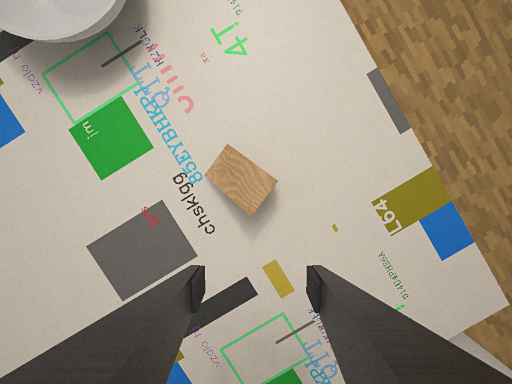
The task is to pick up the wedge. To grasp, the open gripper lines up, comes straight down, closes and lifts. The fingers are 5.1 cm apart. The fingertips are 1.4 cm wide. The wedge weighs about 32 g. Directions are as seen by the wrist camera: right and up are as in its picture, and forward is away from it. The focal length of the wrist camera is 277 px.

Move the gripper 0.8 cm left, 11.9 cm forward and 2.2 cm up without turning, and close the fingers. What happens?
It slips out as the fingers close.
